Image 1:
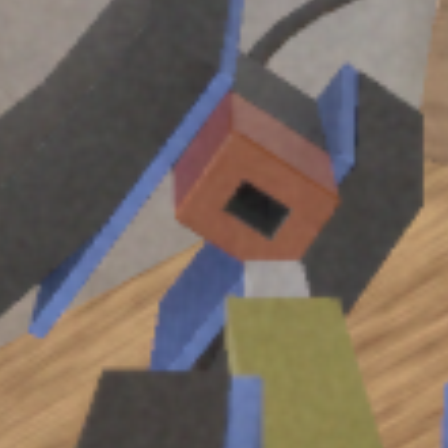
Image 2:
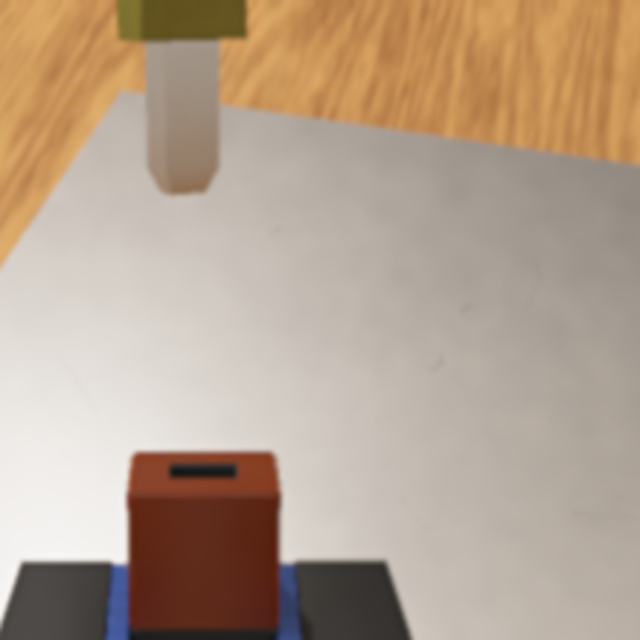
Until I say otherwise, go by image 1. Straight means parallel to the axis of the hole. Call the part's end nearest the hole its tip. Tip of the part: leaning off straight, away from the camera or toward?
Away
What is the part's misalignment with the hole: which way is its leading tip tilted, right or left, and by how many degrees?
Left, 2 degrees
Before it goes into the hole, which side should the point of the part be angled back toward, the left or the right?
It should be angled back toward the right.
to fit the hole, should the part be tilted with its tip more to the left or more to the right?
right
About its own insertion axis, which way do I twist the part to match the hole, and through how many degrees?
Clockwise, through 32 degrees.
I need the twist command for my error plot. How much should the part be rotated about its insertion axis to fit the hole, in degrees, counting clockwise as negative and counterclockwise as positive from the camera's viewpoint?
-32°
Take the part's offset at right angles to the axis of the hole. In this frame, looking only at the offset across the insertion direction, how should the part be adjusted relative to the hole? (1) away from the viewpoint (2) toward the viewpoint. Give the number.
1
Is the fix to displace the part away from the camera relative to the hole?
Yes
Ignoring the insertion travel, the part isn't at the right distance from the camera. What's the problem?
It's too close to the camera.
